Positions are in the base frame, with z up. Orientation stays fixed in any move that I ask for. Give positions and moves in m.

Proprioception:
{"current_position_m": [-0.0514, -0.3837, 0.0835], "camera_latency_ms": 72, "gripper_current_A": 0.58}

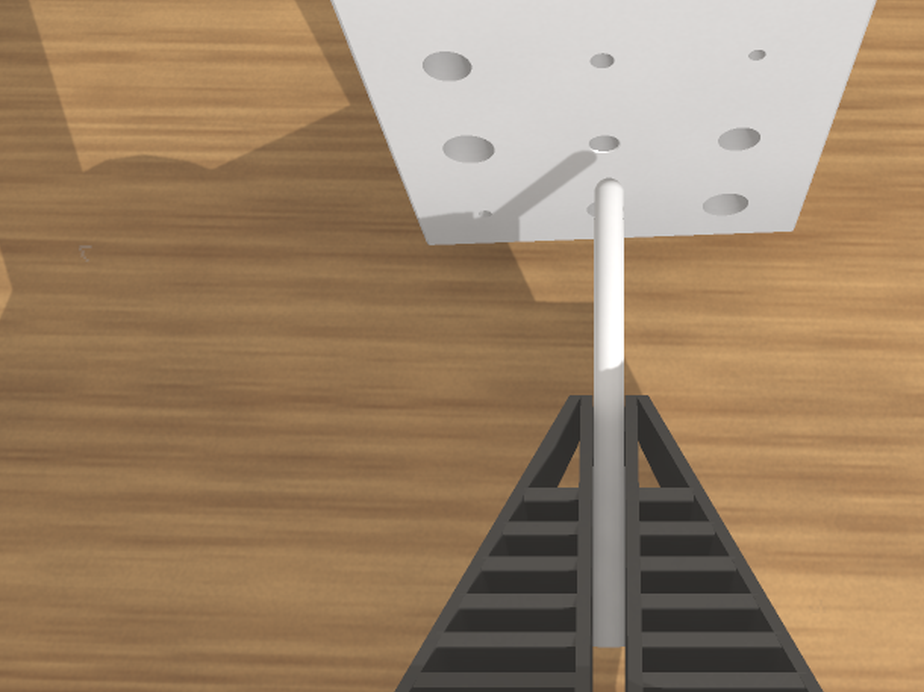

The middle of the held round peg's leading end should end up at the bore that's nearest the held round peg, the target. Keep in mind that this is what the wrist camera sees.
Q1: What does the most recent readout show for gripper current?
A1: 0.58 A
